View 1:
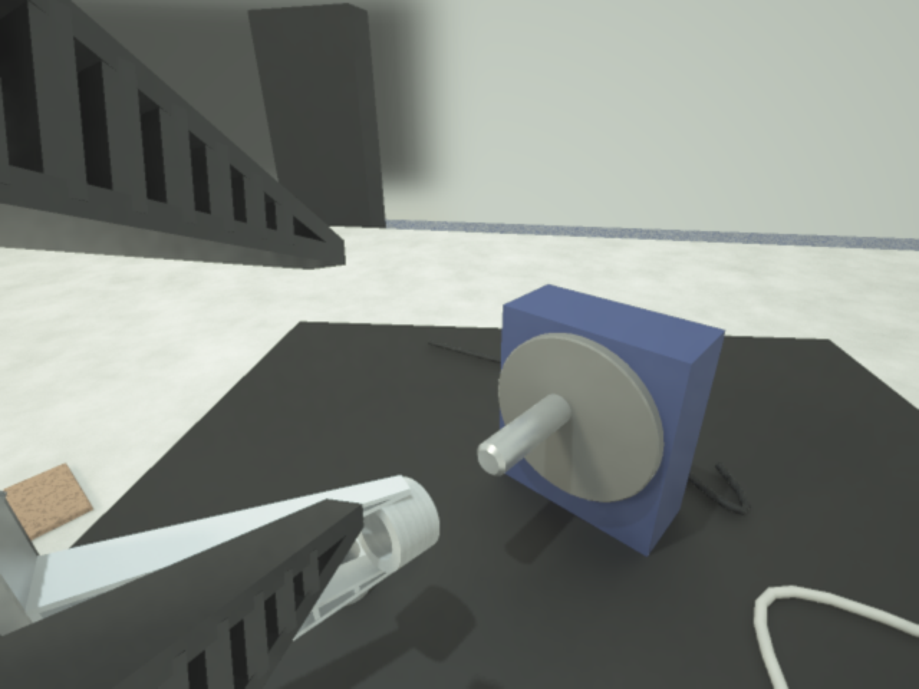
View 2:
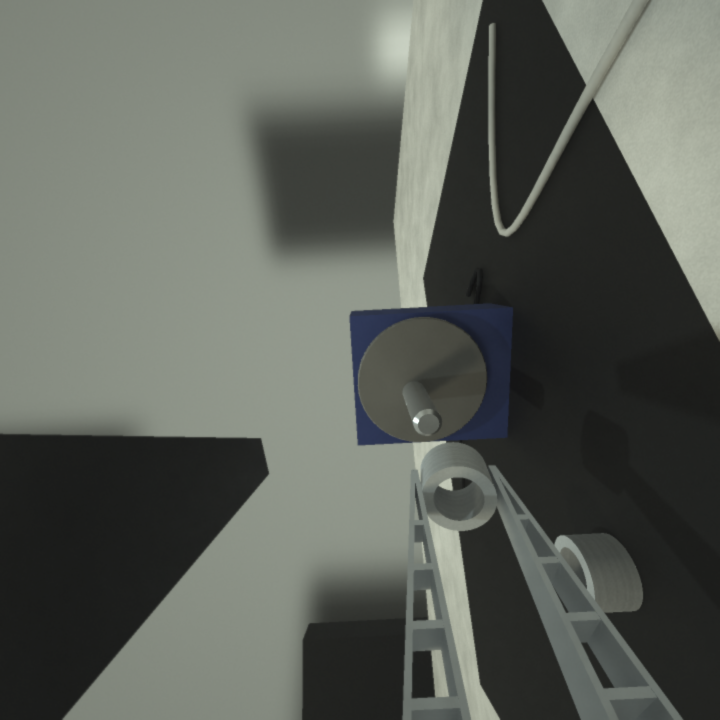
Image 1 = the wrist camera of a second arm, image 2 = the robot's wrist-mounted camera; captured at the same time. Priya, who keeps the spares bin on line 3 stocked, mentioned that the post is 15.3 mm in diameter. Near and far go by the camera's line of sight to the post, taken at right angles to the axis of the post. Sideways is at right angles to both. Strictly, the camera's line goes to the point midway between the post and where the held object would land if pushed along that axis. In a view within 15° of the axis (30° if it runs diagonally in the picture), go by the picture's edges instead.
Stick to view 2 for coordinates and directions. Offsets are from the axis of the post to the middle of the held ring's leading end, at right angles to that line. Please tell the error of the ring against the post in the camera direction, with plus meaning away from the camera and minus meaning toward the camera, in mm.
+5.9 mm
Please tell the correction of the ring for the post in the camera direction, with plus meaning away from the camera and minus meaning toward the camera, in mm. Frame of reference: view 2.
-5.9 mm
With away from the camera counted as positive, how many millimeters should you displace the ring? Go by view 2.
-5.9 mm
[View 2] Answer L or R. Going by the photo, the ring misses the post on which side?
R
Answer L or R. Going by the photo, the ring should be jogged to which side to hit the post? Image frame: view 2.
L
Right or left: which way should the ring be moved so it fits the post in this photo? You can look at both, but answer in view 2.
left
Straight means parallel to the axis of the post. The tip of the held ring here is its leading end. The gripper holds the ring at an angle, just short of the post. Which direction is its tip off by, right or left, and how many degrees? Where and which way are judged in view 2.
Right, 8 degrees
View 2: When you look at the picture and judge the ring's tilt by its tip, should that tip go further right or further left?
The tip should go further left.
